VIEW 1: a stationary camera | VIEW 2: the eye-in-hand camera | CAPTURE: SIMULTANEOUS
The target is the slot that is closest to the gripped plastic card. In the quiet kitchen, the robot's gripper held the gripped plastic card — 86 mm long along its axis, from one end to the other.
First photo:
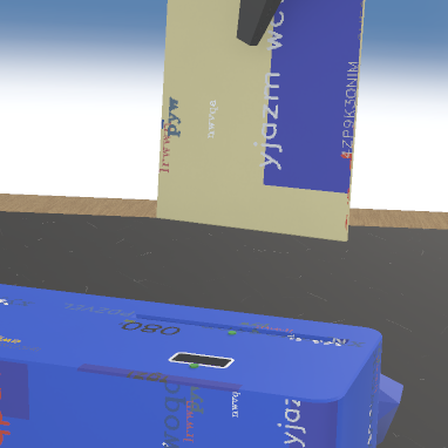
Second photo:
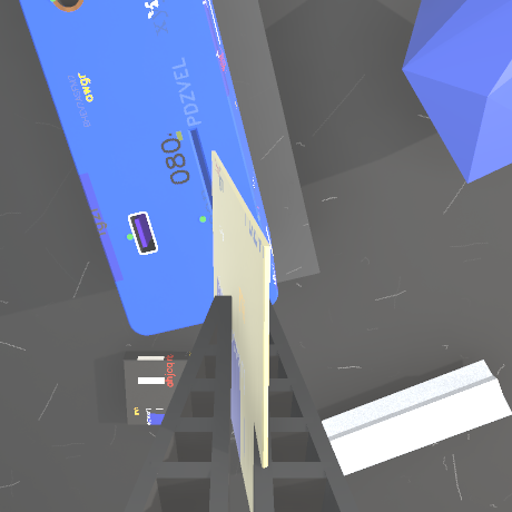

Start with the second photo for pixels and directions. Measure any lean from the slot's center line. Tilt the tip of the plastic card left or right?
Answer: Right

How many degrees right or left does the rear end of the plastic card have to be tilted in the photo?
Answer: 7° left.

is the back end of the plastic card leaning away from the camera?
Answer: no

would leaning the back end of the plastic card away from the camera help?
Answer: yes

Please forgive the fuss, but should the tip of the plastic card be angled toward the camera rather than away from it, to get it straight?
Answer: Yes

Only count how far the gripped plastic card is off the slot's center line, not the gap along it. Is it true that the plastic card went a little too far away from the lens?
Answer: Yes

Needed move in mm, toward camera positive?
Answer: 1.7 mm

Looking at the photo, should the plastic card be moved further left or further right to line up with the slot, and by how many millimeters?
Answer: Further left, 0.7 mm

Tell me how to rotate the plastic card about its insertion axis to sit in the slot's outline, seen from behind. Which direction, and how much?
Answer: Counterclockwise, 14 degrees
